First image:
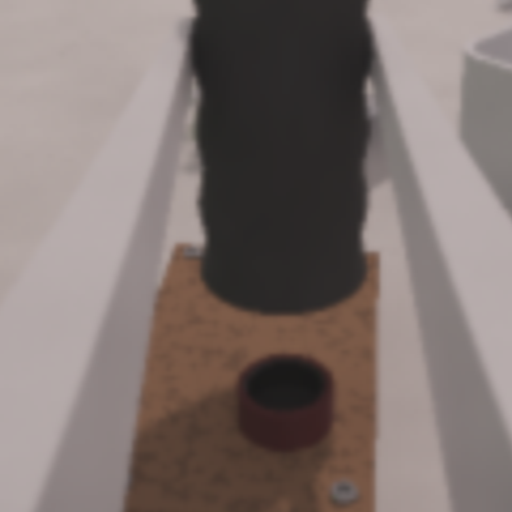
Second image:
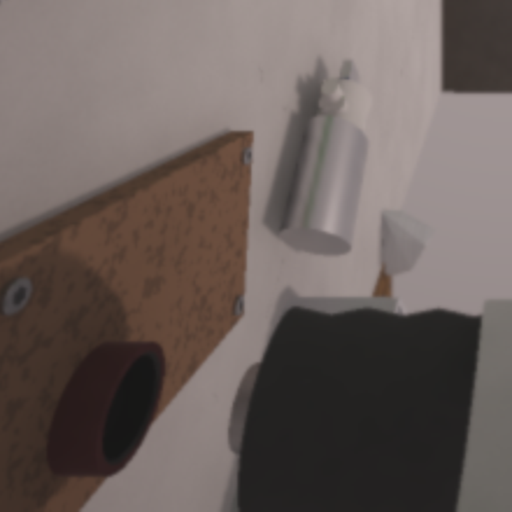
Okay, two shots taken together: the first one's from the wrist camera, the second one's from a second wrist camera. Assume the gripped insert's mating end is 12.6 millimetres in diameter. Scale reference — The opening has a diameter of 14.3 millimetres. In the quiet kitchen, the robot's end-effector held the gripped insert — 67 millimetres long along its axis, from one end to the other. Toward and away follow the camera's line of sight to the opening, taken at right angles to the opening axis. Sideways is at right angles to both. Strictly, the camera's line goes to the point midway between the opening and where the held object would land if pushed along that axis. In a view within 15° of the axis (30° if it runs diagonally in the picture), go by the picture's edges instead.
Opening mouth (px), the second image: [133, 405]
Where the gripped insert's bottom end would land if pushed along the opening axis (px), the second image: [133, 405]
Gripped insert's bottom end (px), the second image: [244, 406]
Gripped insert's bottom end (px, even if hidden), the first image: [284, 294]
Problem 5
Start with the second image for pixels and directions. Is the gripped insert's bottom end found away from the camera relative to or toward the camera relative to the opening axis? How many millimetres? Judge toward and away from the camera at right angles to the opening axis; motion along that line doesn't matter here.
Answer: 0.0 mm
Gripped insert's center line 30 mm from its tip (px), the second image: [414, 408]
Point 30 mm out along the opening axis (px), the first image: [284, 244]
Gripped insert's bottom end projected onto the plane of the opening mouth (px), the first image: [285, 383]
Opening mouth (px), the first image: [285, 383]
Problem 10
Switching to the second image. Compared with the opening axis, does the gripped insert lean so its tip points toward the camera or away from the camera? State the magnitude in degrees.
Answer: 0°
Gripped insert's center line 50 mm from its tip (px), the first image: [281, 33]
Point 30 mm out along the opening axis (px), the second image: [303, 407]
